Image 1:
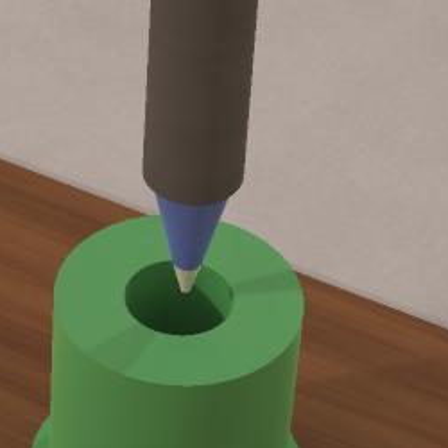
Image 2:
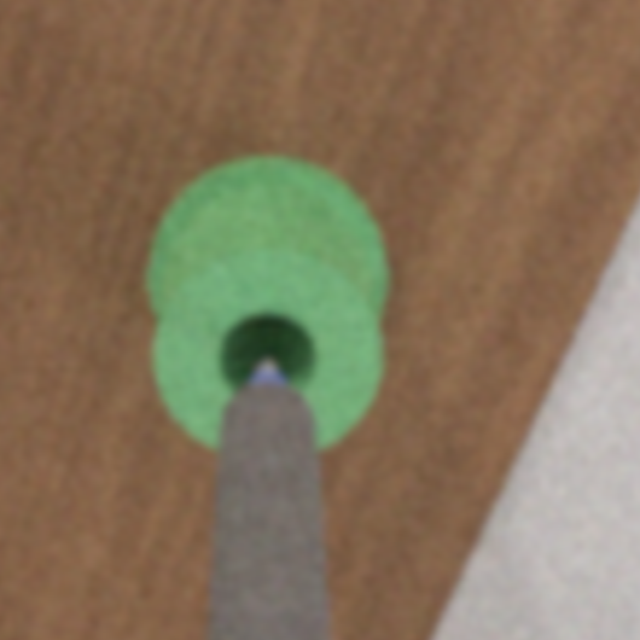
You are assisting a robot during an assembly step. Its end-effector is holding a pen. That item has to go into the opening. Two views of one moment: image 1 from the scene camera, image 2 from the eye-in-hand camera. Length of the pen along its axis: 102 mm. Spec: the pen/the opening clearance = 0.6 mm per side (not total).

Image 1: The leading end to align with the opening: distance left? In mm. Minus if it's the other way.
0.6

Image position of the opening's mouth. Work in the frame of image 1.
(179, 297)

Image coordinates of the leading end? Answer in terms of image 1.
(185, 289)

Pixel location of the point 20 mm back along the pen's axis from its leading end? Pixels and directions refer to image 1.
(195, 130)

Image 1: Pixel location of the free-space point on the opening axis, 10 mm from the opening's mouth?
(184, 220)

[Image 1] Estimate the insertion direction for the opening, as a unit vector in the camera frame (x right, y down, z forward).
[-0.07, 0.70, 0.71]

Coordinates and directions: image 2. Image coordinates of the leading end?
(267, 368)

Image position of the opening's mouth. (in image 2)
(267, 358)

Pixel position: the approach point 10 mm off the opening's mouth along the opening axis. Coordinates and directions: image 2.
(267, 396)

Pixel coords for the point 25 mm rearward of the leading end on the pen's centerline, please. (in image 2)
(267, 469)

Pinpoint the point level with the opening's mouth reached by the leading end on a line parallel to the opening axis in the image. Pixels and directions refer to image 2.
(267, 363)

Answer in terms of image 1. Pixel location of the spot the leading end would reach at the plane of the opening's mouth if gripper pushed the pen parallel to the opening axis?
(184, 298)
